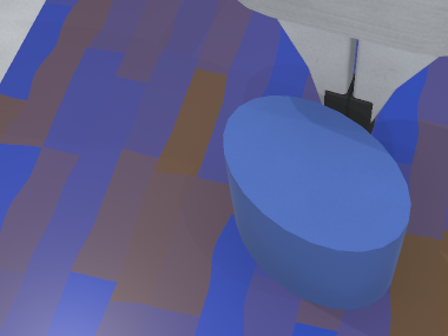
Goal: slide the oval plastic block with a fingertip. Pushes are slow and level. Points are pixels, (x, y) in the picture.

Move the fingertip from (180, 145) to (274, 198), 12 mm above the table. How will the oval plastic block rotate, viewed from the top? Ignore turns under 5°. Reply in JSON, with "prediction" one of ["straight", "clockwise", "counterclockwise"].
{"prediction": "straight"}
